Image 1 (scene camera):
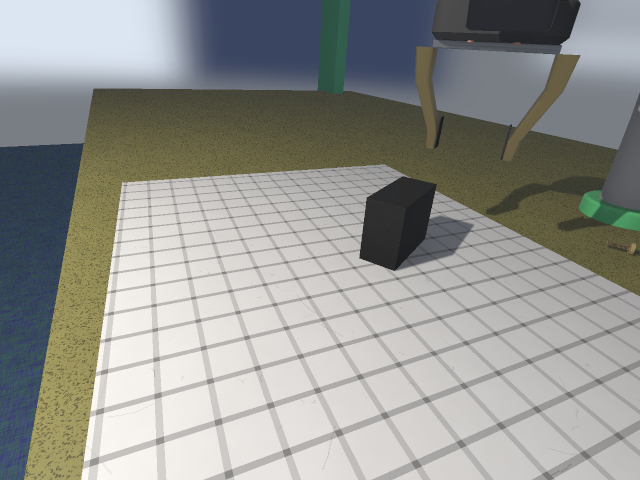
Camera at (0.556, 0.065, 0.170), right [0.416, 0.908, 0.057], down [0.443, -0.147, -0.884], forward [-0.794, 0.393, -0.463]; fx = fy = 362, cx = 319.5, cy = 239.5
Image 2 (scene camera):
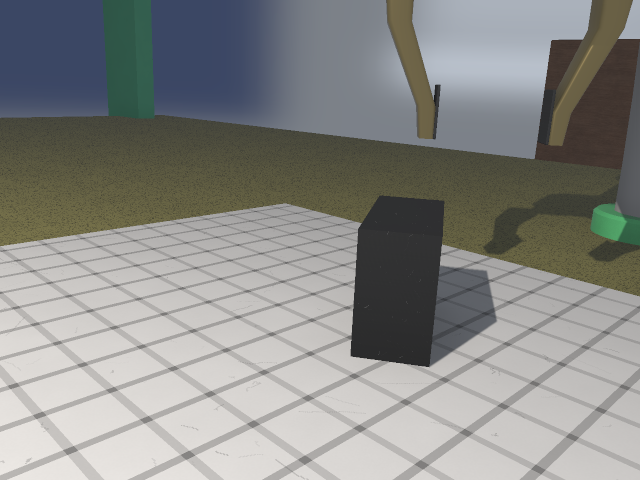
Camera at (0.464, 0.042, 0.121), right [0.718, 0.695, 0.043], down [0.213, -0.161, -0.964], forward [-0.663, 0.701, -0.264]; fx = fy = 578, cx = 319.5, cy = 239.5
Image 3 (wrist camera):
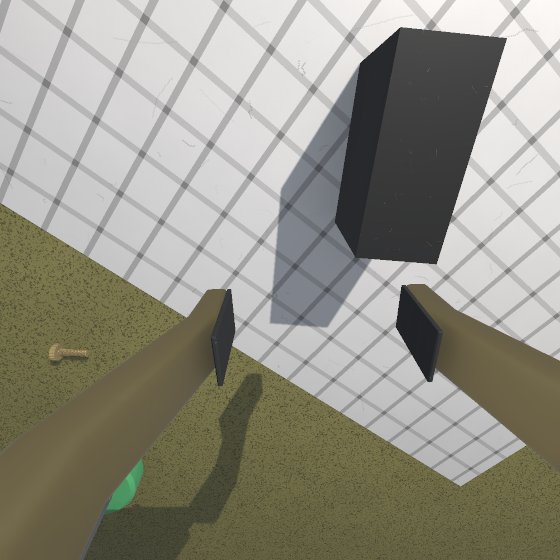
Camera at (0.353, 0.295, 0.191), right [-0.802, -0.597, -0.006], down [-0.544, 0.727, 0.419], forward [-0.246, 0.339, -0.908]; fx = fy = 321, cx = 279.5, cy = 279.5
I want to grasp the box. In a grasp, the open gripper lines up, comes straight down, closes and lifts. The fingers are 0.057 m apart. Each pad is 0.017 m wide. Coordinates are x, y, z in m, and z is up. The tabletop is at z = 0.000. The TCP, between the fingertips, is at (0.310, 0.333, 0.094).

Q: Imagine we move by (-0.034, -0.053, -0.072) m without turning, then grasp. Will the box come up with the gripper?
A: No

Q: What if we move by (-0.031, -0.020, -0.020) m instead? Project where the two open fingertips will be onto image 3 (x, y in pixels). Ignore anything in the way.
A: (330, 292) and (472, 289)

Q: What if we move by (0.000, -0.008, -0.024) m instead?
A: (251, 267) and (392, 264)

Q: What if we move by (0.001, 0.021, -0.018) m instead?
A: (209, 322) and (345, 319)

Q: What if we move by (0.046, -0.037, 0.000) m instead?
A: (166, 130) and (375, 122)
